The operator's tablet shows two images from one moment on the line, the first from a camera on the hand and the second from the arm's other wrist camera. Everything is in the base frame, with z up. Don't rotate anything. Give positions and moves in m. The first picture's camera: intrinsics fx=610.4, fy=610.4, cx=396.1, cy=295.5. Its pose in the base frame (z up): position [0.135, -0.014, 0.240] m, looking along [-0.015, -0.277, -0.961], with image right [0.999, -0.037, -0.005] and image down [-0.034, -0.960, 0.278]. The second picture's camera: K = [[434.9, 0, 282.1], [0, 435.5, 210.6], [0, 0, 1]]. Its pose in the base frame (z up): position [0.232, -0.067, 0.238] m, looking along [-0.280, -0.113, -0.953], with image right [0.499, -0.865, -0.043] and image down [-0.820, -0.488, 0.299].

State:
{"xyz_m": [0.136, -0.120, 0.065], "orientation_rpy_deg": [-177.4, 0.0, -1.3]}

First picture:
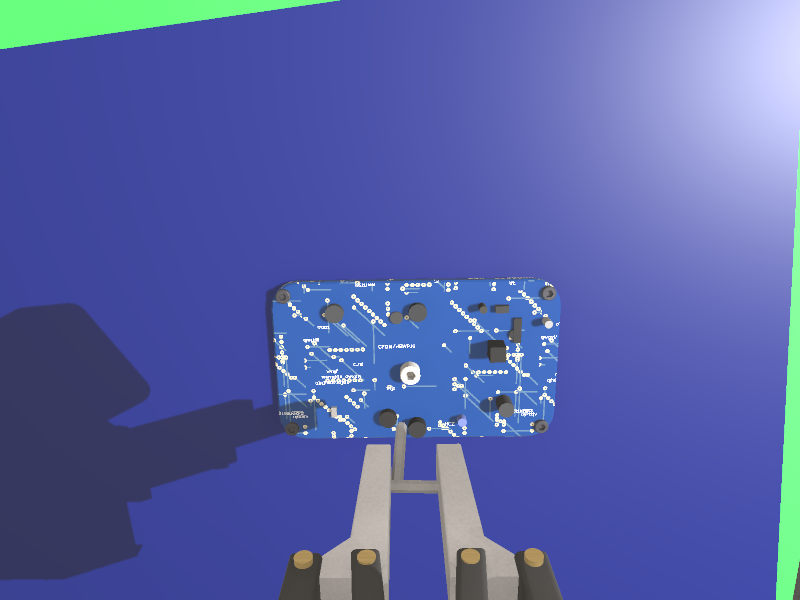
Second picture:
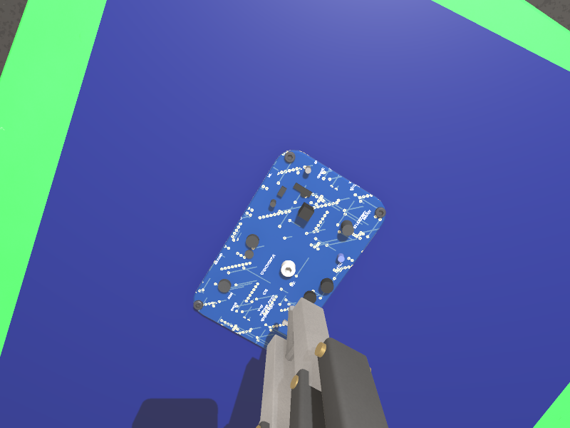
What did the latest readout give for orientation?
[-177.4, 0.0, -1.3]
